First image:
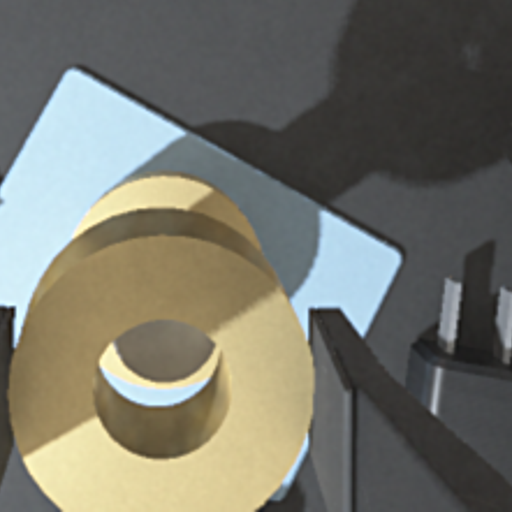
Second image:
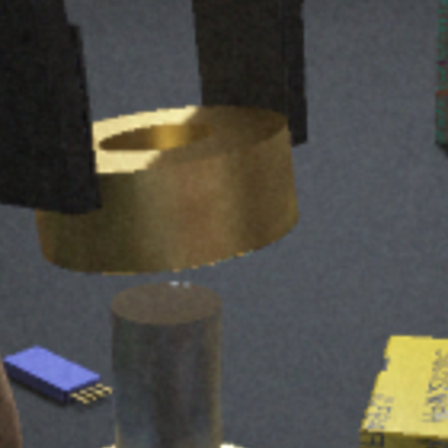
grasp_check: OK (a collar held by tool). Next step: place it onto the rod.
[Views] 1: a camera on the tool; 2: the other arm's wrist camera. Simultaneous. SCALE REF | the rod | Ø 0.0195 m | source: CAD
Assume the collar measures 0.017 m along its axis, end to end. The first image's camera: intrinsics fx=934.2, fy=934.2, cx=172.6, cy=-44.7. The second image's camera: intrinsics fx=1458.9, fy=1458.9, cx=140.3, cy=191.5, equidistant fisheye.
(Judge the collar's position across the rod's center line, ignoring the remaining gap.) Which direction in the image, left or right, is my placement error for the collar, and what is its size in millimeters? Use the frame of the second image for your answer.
Right, 0.8 mm

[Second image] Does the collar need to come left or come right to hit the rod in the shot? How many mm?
Left, 0.8 mm

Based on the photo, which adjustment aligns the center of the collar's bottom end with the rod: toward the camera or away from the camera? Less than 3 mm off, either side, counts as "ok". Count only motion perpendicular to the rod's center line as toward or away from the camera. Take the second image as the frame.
ok

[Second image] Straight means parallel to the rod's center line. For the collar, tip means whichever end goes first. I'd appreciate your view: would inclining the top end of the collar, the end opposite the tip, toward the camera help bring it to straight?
Yes

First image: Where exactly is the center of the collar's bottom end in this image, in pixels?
(158, 343)

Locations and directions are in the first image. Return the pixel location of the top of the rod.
(164, 325)

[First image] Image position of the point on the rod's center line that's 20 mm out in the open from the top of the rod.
(164, 357)

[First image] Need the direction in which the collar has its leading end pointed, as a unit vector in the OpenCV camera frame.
[-0.05, 0.02, 1.00]

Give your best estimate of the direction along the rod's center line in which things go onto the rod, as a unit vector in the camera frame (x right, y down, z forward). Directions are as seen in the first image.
[-0.01, 0.14, 0.99]

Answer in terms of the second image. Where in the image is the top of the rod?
(166, 302)

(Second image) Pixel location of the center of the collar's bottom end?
(169, 232)

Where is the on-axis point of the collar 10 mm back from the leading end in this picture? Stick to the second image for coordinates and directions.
(161, 176)

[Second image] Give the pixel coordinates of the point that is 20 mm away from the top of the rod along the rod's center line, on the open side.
(164, 193)

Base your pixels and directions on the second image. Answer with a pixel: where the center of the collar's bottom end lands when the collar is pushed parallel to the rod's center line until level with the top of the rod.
(171, 301)

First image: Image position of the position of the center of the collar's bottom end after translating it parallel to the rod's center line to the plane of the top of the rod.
(159, 324)
